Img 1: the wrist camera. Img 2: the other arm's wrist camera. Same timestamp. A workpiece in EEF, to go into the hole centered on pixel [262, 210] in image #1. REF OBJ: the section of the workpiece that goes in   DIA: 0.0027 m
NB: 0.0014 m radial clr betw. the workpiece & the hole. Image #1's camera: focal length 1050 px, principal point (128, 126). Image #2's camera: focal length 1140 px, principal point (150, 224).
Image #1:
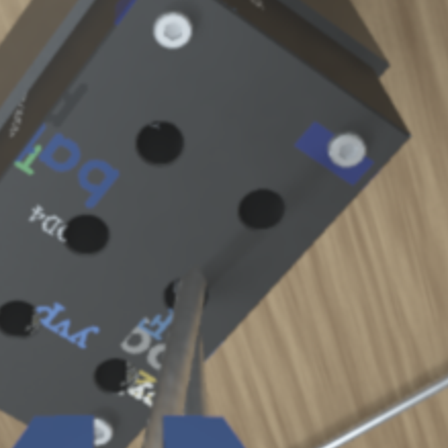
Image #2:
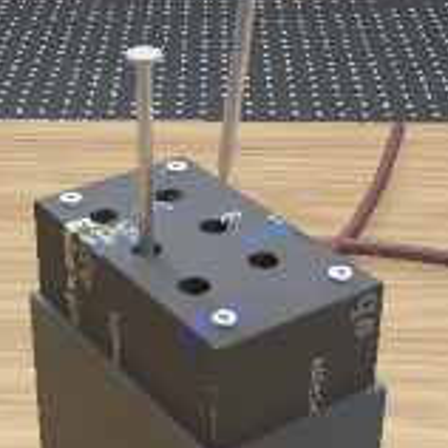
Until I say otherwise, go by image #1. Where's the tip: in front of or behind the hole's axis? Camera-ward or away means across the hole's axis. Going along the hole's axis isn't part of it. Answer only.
In front

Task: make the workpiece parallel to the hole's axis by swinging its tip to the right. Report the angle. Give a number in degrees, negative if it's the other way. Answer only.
-8.1

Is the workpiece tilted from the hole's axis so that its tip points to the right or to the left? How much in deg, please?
Right, 8.1°

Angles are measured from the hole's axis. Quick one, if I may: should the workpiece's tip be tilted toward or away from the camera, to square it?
Toward
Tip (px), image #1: (196, 265)
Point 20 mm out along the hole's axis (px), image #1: (284, 304)
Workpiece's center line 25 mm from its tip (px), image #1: (167, 405)
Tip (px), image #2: (221, 186)
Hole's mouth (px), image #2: (194, 285)
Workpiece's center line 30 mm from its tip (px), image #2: (245, 15)
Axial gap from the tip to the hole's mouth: 15 mm
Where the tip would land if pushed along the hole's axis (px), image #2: (220, 262)
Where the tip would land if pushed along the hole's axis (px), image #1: (189, 196)
